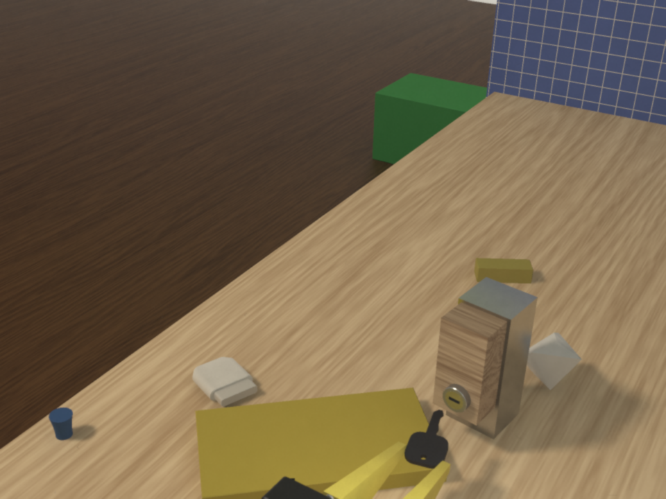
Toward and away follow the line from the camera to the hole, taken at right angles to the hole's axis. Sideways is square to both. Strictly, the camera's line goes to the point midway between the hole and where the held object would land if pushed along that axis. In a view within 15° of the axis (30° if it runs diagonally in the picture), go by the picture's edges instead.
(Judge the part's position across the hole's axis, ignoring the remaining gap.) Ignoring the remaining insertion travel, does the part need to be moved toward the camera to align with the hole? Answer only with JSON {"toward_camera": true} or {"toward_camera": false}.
{"toward_camera": false}

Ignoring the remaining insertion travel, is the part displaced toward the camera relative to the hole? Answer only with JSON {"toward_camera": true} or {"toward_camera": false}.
{"toward_camera": true}

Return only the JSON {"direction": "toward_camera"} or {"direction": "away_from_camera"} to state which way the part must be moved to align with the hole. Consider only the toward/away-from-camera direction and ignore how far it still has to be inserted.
{"direction": "away_from_camera"}

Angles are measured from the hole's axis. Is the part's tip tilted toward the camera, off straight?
No.

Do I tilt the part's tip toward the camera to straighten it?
Yes.

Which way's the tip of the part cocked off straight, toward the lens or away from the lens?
Away

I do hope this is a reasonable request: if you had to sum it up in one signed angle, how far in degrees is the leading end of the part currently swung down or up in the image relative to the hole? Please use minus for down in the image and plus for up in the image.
+20°
